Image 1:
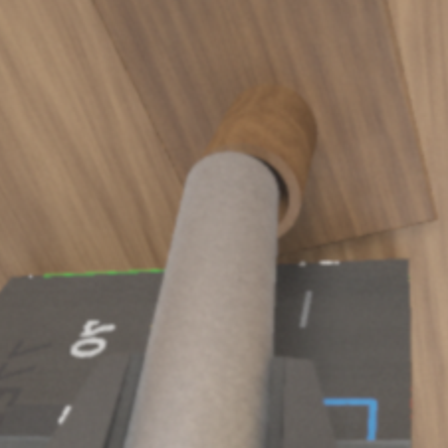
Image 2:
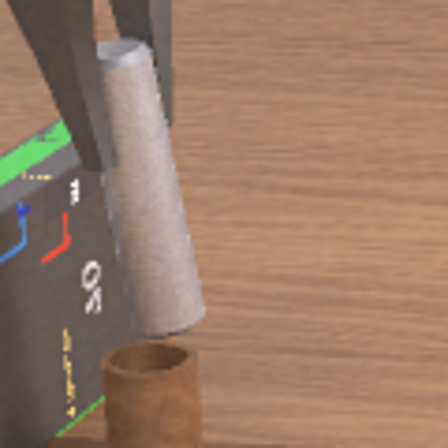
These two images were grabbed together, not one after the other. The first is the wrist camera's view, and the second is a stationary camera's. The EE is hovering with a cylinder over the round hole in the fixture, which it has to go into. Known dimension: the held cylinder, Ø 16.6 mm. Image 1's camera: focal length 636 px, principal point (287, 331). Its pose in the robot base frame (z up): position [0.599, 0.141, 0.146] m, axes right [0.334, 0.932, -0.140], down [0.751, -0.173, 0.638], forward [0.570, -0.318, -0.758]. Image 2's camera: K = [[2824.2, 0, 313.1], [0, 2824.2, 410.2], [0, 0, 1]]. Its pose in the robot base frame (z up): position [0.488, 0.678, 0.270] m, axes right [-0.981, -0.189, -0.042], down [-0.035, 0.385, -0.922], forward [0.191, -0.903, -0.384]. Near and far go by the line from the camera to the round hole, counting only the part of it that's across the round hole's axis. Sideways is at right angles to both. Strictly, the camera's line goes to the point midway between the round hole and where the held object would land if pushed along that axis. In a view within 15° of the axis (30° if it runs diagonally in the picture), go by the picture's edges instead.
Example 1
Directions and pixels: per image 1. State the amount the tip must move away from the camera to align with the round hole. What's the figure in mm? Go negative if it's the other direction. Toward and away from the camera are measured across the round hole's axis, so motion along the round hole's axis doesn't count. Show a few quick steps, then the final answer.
Image 1: tip at (232, 188), round hole at (245, 196)
Image 2: tip at (170, 325), round hole at (149, 357)
Let g be the gap along the axis, d the offset away from image 1's camera, and s the offset to the right in image 1
s ≈ -2.8 mm
In image 1 it looks -0.5 mm out along the axis: 0.51 g + 0.86 d + 0.02 s = -0.5
In image 2 it looks 7.0 mm out along the axis: 0.93 g + 0.31 d - 0.19 s = 7.0
Solving: g = 8.9 mm, d = -5.8 mm
So: 5.8
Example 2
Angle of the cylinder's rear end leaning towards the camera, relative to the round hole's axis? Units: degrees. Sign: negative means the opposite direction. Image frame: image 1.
-1
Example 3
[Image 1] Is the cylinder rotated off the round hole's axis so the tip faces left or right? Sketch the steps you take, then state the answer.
Tip at (232, 188)
50 mm back along its center line: (203, 404)
If it were straight, that would be at (148, 380)
The difference has a component of 60.2 px right
At about 8.19 px/mm, that's 60.2 / 8.19 = 7.4 mm
Its rear end leans asin(7.4 / 50) = 9° that way, so its tip points left
So: Left
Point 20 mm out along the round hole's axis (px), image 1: (223, 251)
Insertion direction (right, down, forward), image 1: [0.14, -0.64, 0.76]
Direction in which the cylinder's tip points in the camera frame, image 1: [0.01, -0.70, 0.72]
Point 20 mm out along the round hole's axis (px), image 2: (143, 275)
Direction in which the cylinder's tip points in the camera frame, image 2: [0.17, 0.88, 0.44]
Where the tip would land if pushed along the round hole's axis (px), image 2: (173, 361)
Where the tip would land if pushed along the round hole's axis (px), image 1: (242, 166)
